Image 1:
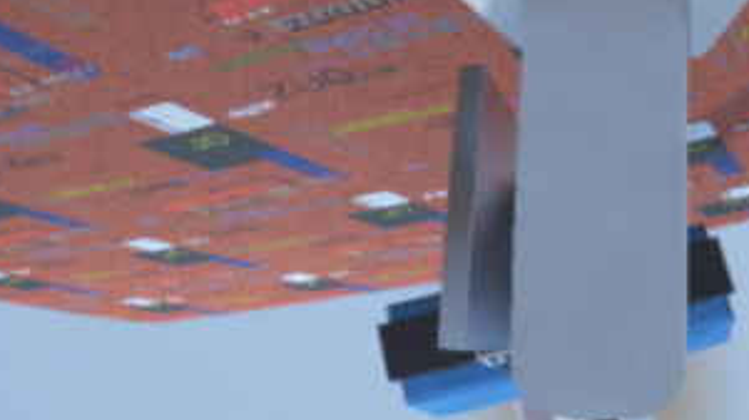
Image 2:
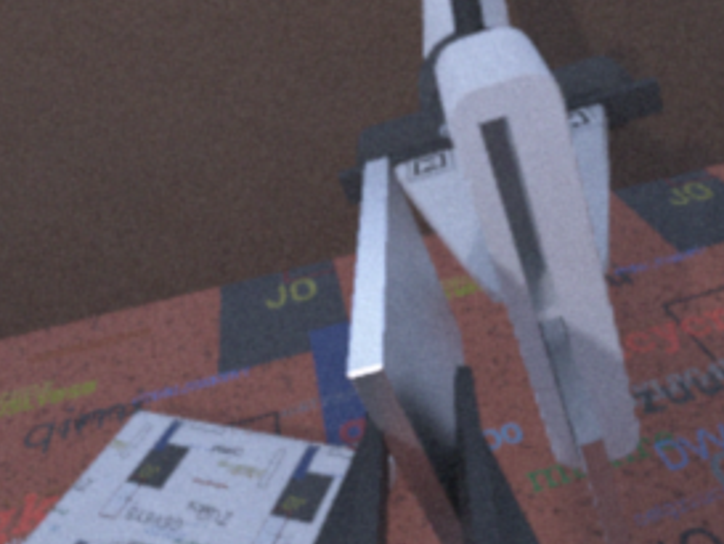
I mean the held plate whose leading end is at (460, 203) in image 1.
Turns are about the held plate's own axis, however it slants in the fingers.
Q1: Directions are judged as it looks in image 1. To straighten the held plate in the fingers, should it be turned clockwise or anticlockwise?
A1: anticlockwise
